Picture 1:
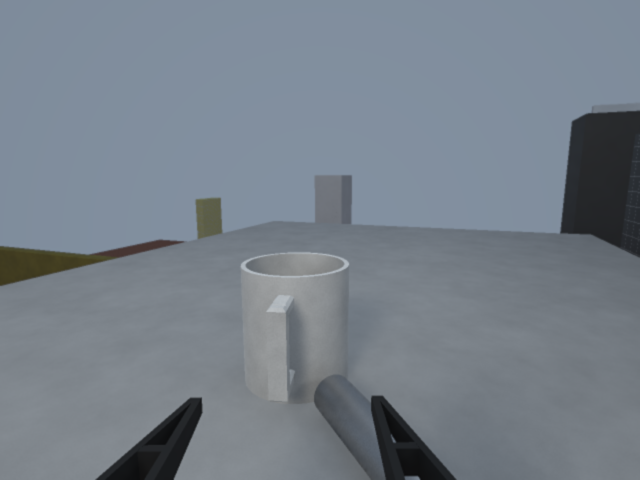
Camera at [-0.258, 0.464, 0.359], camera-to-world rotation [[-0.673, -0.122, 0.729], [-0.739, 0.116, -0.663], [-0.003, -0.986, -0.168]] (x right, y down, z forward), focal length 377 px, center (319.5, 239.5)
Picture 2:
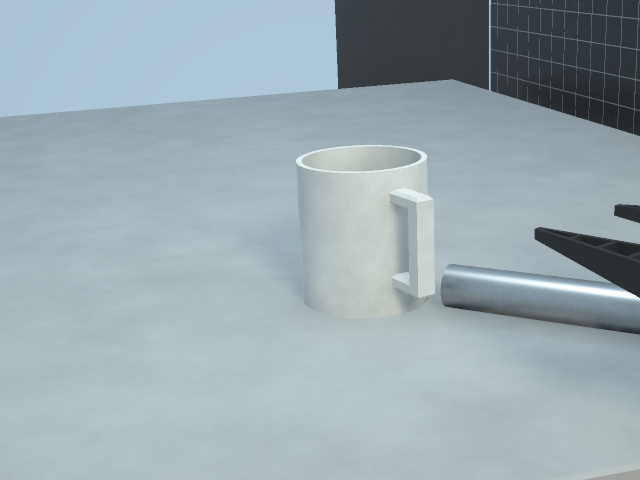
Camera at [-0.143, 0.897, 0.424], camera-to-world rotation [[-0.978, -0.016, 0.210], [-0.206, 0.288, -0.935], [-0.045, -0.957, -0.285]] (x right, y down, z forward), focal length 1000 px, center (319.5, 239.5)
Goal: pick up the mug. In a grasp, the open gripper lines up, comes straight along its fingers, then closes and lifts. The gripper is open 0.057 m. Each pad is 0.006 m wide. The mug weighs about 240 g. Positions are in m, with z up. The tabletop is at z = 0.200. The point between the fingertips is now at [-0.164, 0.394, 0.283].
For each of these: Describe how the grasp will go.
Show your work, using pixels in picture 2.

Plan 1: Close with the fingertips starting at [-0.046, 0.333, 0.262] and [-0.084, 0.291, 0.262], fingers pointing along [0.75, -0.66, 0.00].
Open fingertips: [368, 223] and [439, 205]
Their height above the table: 0.062 m
Way in: clear.
The fingers overlap it by 0.030 m from their tips.
Width at the pads: 0.011 m
Once gripped, the pads press on it head-on.
Weight: about 240 g
Center of mass: [368, 240]
The pads can hold that.
Answer: It's held firmly, and lifts cleanly.
